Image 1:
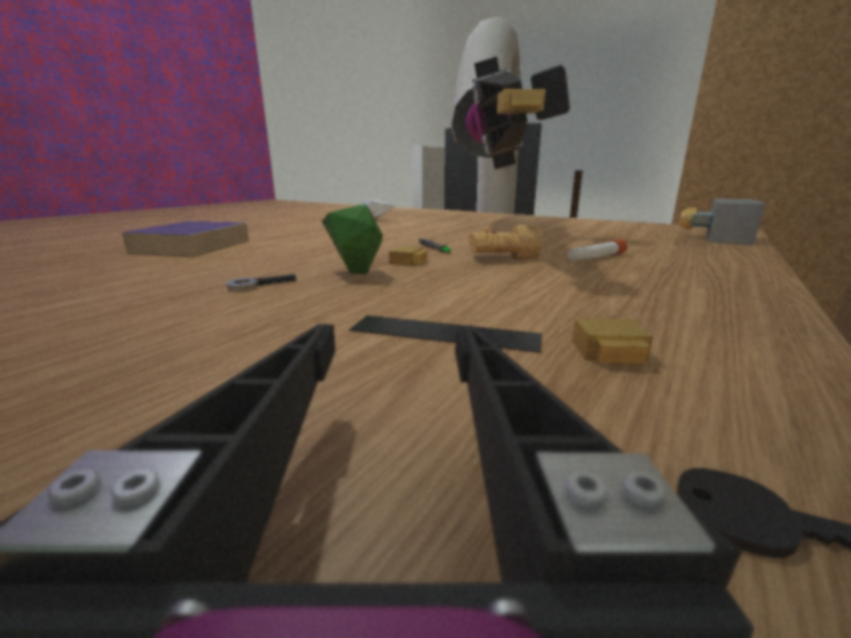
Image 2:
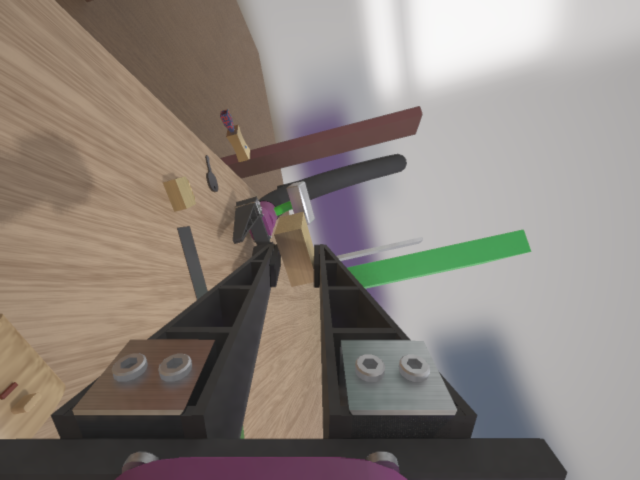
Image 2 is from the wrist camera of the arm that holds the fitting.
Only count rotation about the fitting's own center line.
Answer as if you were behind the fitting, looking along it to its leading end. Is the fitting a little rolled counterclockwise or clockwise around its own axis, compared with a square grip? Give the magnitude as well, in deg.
15.0 degrees counterclockwise
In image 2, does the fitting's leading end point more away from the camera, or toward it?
away
